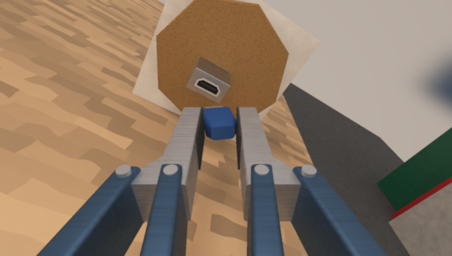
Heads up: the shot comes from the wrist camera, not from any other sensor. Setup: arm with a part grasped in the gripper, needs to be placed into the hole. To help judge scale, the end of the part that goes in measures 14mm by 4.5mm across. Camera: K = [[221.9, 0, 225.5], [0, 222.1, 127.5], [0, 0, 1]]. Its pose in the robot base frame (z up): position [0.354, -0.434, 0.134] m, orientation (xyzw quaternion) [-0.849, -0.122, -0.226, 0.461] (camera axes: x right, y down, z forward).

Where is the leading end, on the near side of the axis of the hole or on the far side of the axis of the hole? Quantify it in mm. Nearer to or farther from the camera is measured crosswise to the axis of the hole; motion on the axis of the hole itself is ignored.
Far side, 7.0 mm
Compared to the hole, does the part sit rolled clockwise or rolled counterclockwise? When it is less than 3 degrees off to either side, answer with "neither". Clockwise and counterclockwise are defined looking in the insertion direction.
Counterclockwise
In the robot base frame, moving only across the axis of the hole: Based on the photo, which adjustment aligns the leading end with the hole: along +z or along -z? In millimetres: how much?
+z, 4.5 mm
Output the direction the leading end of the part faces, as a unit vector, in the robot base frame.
[-0.10, 0.98, -0.19]
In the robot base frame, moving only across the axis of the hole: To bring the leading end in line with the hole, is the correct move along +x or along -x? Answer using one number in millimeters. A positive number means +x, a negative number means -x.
-7.9
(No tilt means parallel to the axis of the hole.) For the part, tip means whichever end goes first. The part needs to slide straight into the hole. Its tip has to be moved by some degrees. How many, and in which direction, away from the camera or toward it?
8 degrees, toward the camera.
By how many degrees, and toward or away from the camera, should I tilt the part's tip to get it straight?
8 degrees, toward the camera.
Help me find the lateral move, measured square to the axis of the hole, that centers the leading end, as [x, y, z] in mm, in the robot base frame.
[-7.9, 0.0, 4.5]
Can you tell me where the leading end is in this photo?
[214, 109]
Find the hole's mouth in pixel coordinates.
[208, 86]
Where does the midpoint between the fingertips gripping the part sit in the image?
[220, 122]
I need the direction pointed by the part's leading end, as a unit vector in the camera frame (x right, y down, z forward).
[-0.18, -0.43, 0.88]
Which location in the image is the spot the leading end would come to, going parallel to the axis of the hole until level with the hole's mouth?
[215, 97]
